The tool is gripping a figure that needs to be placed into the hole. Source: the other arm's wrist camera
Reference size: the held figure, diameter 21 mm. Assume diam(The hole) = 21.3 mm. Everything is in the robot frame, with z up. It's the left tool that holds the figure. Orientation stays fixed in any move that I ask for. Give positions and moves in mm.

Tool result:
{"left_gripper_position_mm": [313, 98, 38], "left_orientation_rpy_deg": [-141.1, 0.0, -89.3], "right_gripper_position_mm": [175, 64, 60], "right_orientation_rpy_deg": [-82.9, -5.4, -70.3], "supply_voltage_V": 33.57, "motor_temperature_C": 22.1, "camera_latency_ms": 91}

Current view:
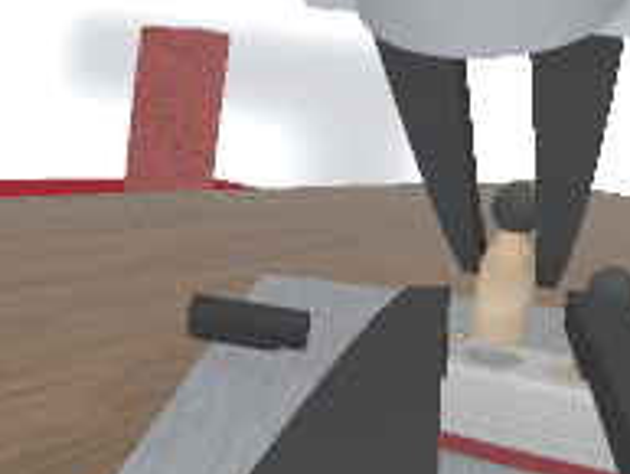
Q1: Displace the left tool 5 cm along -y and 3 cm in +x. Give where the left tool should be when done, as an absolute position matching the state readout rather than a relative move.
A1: [343, 48, 38]
